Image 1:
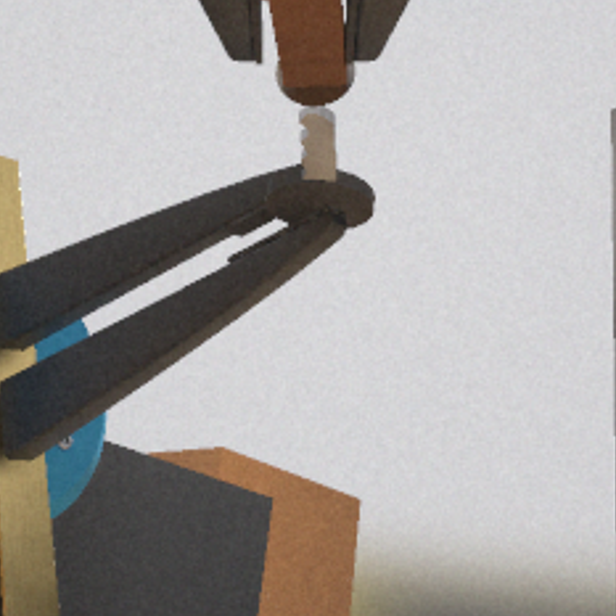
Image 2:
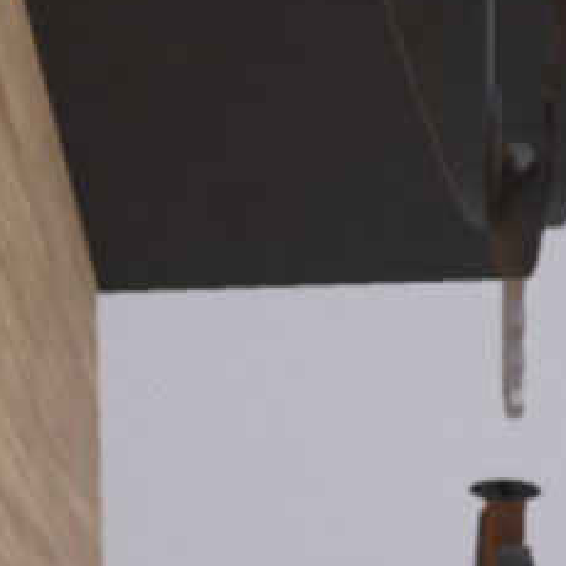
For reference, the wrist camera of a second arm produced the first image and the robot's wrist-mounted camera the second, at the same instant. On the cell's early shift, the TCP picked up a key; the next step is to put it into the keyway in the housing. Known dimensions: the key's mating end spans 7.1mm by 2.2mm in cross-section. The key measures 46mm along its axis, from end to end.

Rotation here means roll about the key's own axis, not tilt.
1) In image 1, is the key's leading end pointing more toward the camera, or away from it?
Toward
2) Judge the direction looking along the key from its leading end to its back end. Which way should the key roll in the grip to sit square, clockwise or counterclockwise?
Counterclockwise
